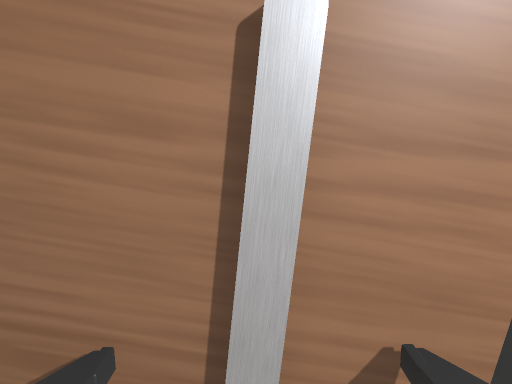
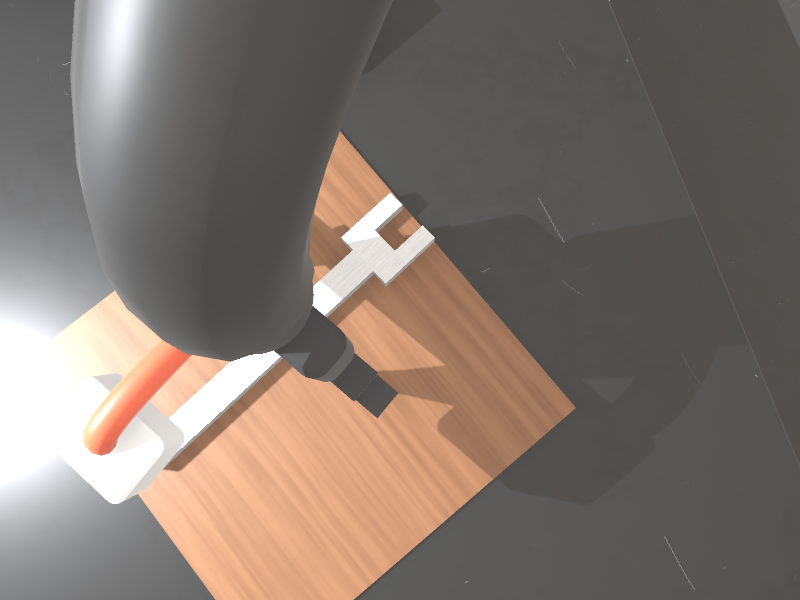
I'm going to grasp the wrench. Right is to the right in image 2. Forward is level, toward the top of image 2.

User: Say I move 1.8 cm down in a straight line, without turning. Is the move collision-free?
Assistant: No.
